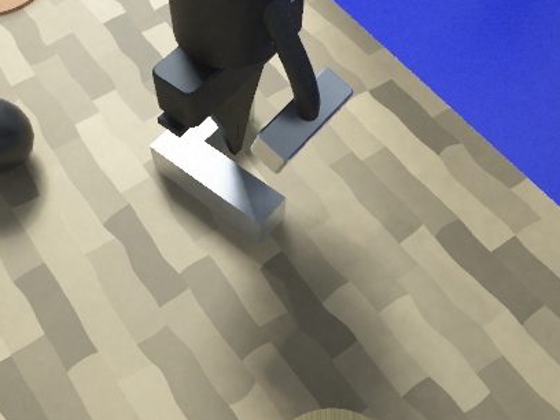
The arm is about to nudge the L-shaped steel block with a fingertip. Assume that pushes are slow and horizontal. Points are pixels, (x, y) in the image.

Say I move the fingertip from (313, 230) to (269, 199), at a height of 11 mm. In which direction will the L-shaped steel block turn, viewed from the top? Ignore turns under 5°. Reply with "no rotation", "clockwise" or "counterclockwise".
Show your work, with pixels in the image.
In the image, it goes mostly left.
The center of mass is at (216, 158).
The push's line passes through the center of mass.
Pushing left, through the center of mass, slides it with almost no turn.
Answer: no rotation
